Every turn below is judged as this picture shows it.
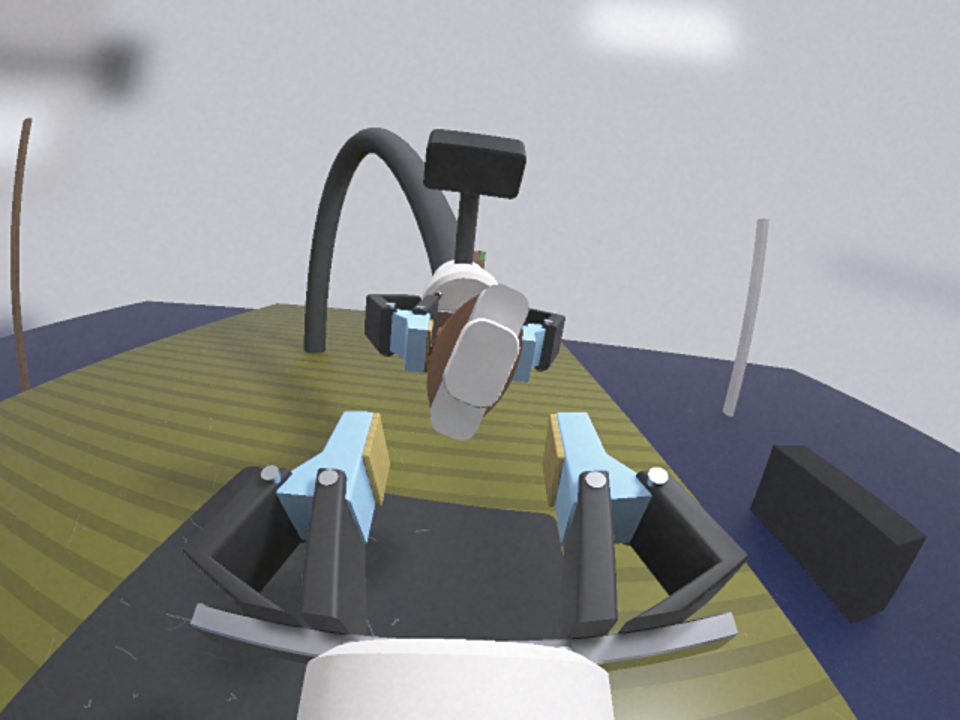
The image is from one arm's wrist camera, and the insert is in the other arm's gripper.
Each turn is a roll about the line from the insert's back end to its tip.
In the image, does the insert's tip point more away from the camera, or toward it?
Toward
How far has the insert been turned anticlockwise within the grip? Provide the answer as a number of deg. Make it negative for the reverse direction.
-18
